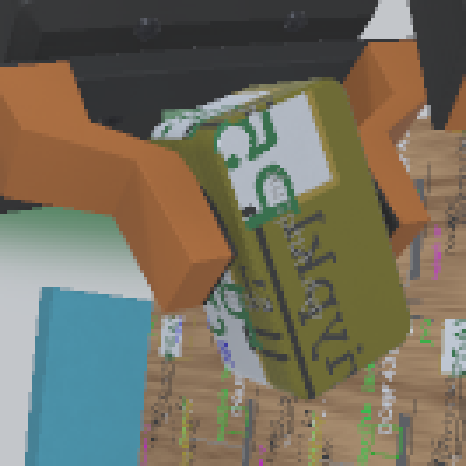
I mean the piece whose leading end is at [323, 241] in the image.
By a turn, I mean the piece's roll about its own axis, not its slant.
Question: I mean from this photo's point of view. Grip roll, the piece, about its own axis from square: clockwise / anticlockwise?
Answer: Anticlockwise
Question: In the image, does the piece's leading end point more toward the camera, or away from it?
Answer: Toward
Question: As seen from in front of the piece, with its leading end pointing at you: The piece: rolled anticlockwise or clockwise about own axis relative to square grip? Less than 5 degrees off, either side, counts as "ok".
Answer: Anticlockwise
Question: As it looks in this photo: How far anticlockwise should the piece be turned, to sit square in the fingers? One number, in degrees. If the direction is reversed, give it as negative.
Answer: -15.0
